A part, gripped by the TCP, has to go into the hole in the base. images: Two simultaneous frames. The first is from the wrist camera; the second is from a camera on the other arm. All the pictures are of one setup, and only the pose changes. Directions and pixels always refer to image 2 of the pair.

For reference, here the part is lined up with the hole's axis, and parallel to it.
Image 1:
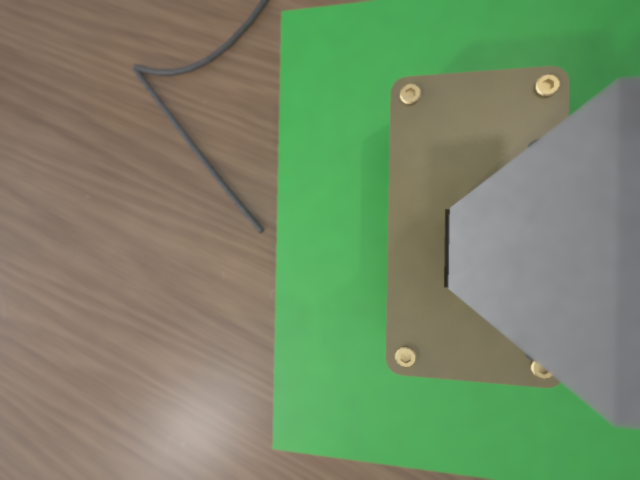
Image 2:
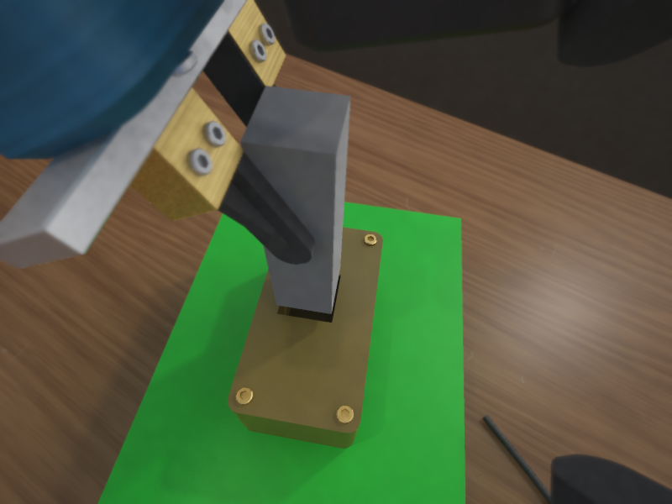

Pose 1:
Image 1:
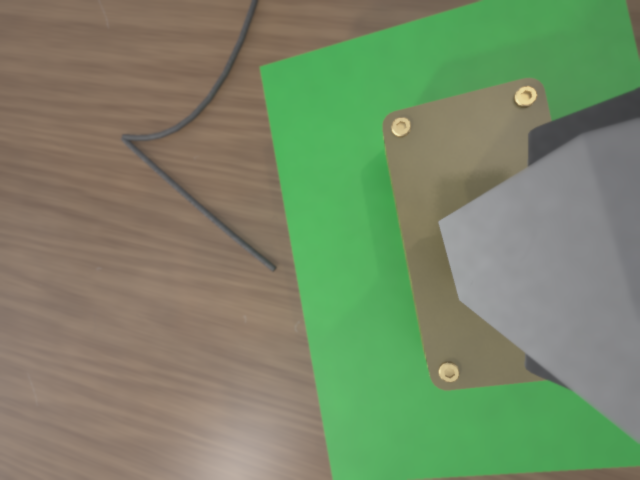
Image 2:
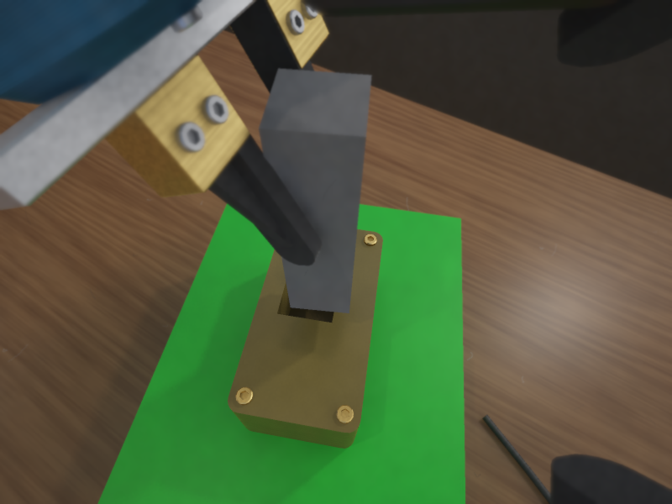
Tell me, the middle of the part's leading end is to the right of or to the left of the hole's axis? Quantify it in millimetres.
Right, 5 mm
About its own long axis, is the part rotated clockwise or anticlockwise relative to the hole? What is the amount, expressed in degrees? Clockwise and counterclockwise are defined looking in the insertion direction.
Anticlockwise, 4°
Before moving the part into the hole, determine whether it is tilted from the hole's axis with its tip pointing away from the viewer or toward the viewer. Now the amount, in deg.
0°
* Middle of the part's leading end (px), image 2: (323, 284)
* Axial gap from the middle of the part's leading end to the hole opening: 14 mm

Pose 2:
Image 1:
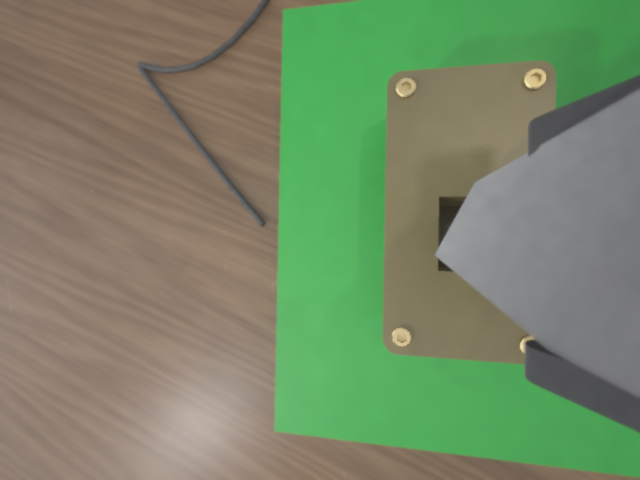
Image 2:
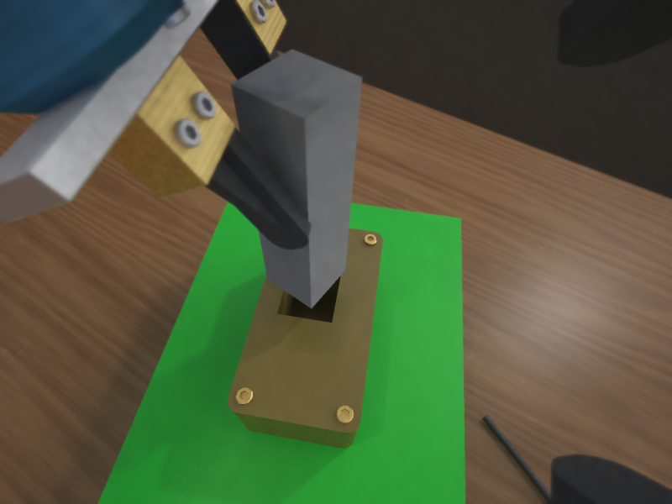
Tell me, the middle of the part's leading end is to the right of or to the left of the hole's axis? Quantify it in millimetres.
Left, 1 mm
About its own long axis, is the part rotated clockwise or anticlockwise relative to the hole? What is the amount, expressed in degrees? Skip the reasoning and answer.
Clockwise, 27°
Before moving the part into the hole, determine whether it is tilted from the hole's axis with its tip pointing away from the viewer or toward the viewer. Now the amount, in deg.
Toward, 3°
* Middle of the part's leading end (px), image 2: (306, 274)
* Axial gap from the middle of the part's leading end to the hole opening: 12 mm
